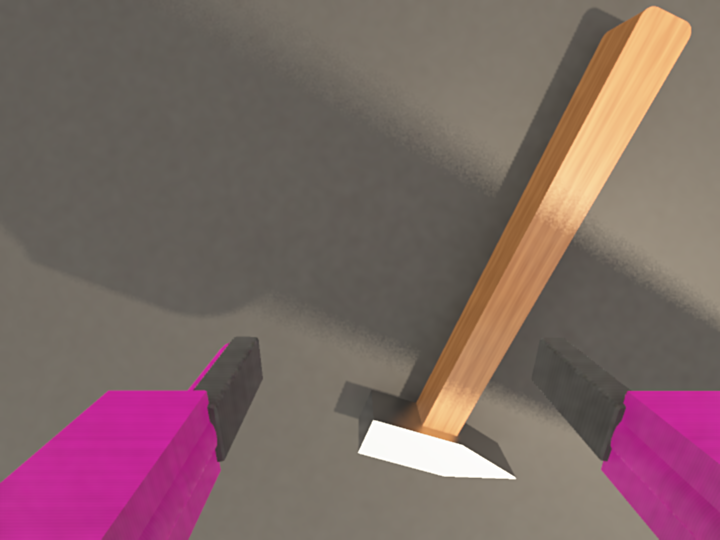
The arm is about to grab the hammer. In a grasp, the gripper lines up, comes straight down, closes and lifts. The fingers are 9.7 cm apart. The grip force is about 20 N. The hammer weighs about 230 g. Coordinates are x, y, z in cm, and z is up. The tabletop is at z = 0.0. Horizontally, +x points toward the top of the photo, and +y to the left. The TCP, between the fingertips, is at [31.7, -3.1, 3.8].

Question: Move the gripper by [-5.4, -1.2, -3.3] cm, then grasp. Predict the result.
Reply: It's held firmly, and lifts cleanly.
